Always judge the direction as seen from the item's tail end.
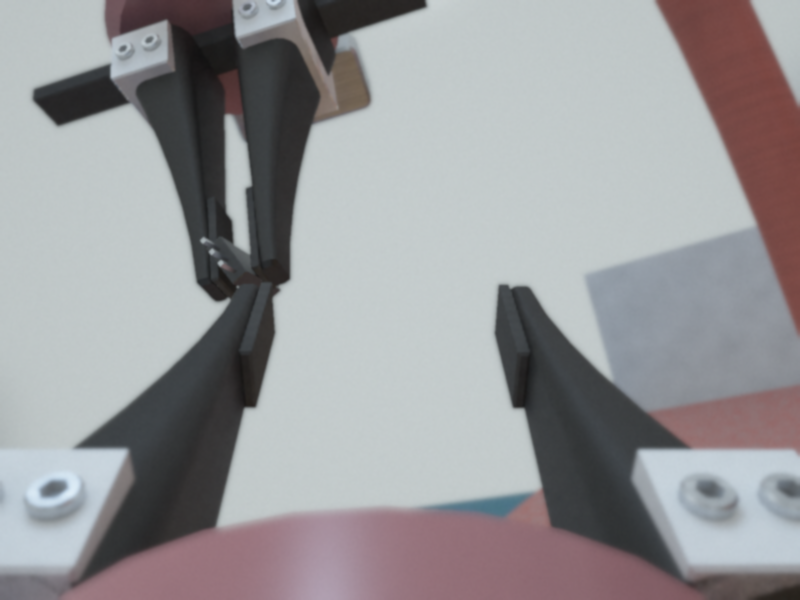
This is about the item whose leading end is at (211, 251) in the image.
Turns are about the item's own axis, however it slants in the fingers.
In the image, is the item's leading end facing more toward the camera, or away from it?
toward
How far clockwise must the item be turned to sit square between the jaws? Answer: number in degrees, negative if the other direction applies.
-26
